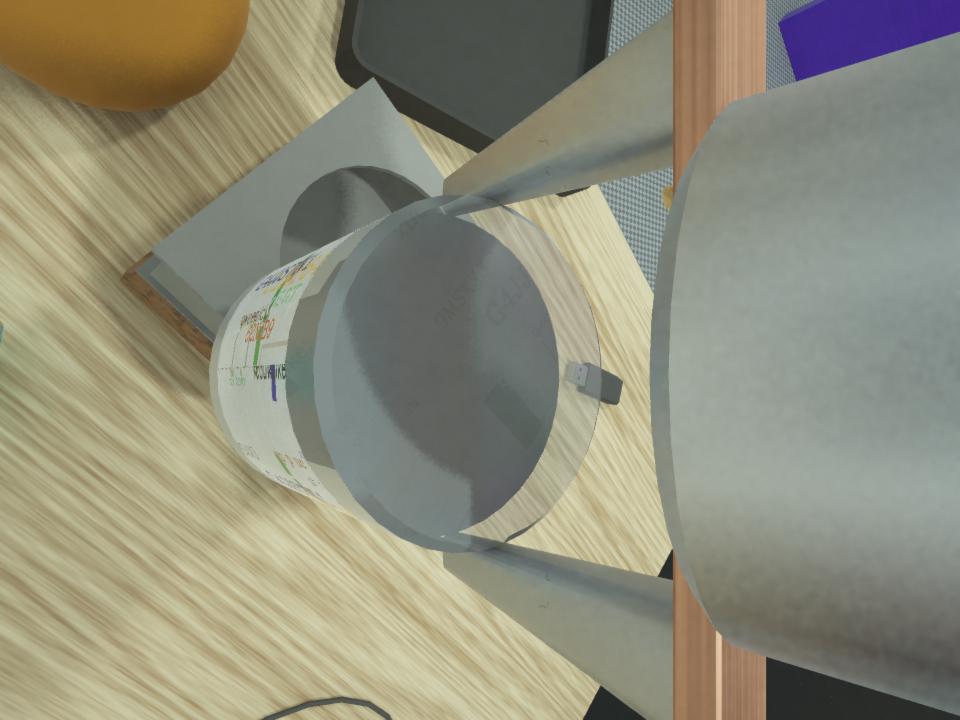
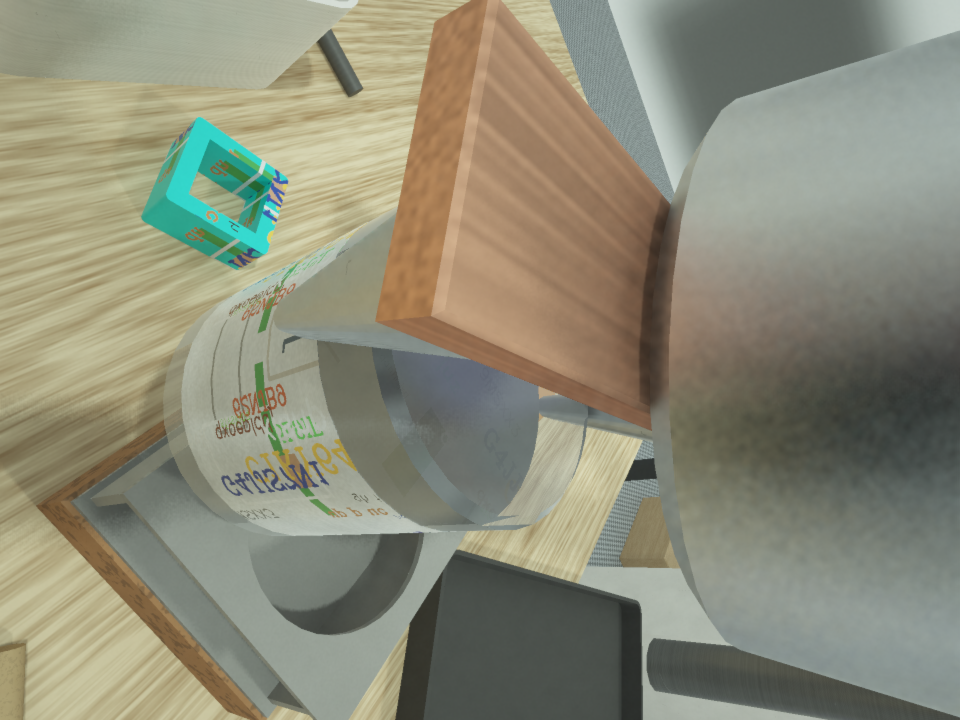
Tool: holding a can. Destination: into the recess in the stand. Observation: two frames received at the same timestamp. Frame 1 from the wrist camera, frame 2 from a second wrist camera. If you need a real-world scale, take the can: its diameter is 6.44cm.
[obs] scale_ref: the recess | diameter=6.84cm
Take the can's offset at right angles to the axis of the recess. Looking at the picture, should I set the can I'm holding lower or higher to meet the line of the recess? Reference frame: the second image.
lower
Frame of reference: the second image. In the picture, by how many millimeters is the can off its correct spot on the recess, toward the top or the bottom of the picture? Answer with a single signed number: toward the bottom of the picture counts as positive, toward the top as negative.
-33 mm
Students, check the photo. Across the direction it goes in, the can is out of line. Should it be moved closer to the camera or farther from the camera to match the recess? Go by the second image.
Farther
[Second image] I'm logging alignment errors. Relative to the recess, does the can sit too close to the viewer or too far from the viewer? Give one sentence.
It sits too close to the viewer.
